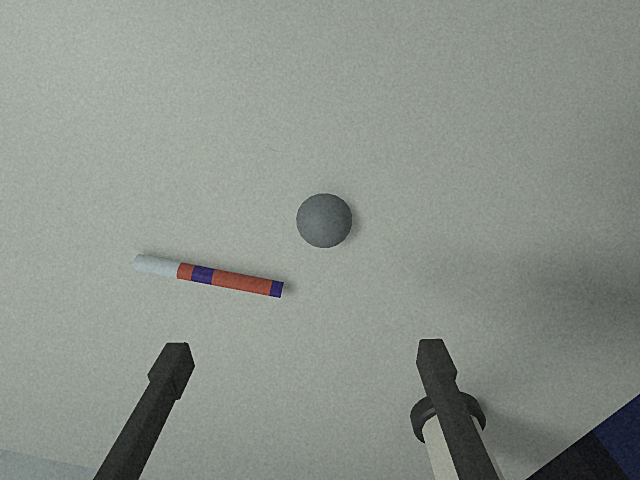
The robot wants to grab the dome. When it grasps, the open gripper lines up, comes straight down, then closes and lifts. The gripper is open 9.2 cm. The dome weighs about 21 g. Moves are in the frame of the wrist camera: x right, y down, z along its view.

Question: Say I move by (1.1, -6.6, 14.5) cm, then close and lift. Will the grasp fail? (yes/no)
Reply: no

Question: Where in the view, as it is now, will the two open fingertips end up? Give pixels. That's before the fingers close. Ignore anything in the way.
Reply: (273, 218) and (376, 216)

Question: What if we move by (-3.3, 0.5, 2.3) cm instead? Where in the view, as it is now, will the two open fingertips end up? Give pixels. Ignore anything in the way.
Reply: (145, 346) and (334, 344)
